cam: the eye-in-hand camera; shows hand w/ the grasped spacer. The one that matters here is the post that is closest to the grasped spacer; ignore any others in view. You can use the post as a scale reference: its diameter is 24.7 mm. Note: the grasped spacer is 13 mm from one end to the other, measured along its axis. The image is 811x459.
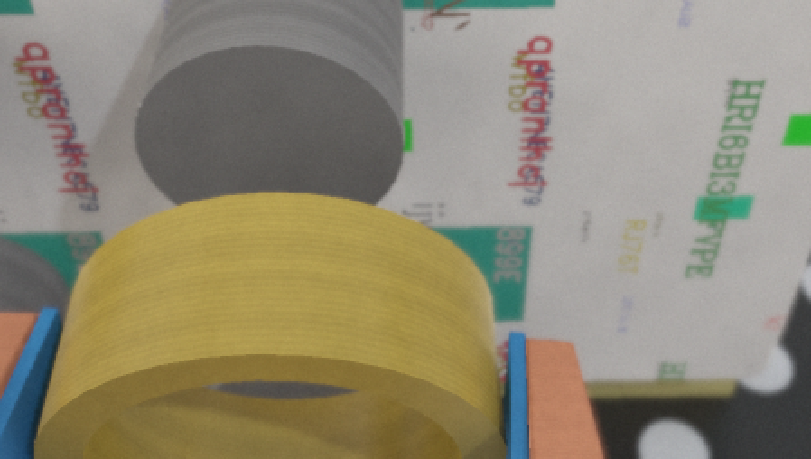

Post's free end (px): x=270, y=149
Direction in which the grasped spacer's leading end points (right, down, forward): [-0.03, -0.68, 0.73]
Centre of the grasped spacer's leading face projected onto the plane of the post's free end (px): x=298, y=205
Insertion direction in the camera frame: [-0.01, -0.62, 0.79]
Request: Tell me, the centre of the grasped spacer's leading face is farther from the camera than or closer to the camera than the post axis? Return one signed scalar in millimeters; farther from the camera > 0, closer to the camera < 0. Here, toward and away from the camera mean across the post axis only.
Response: 7.2
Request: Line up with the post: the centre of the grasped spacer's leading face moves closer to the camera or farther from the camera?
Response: Closer
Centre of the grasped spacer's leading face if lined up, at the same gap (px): x=254, y=262
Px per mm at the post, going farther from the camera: 7.7
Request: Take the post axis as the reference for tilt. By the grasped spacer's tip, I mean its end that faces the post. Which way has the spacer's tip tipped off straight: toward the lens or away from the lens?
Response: Toward the lens, by 4°.
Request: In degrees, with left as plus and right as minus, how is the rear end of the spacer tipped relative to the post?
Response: -2°
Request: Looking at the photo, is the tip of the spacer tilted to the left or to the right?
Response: To the left.
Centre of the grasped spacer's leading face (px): x=286, y=318
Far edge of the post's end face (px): x=261, y=236
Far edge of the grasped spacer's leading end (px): x=271, y=415
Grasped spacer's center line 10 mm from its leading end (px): x=278, y=431
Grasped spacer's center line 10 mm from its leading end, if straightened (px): x=275, y=426
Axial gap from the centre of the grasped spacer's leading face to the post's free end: 13.0 mm
